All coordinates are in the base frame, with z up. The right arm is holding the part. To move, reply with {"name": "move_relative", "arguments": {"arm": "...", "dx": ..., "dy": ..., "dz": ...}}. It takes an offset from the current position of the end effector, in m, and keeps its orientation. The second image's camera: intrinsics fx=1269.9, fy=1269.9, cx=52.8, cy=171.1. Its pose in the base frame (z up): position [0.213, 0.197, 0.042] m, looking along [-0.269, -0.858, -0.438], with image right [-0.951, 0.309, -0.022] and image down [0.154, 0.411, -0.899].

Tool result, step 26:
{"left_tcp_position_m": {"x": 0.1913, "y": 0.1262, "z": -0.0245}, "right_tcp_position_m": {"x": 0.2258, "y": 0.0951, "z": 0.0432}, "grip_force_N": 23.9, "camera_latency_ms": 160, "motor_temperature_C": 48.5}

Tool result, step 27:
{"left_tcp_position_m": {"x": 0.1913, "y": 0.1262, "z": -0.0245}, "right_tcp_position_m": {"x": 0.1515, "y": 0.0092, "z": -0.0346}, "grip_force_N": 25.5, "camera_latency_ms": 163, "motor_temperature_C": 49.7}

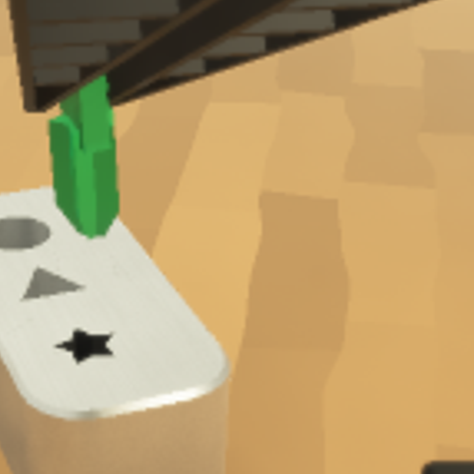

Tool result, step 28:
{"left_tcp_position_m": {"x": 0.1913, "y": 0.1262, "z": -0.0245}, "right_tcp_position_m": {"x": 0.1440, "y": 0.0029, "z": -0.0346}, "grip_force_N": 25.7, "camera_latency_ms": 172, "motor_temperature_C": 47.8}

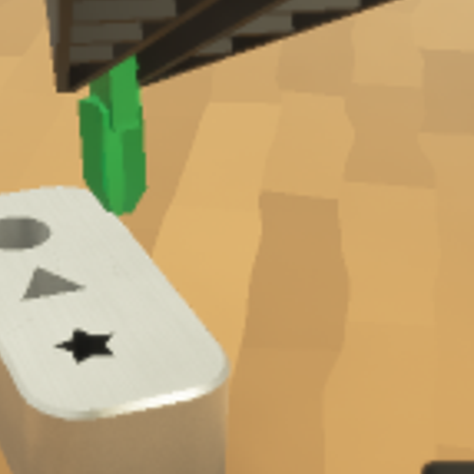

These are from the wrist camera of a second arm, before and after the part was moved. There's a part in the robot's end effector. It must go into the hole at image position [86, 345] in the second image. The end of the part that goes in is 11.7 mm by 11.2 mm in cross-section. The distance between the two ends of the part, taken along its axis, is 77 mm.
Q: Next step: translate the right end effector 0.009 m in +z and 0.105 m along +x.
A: {"name": "move_relative", "arguments": {"arm": "right", "dx": 0.1050, "dy": 0.0000, "dz": 0.0090}}
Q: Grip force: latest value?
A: 25.7 N
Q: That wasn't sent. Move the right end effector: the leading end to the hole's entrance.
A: {"name": "move_relative", "arguments": {"arm": "right", "dx": 0.0083, "dy": 0.0045, "dz": -0.0247}}
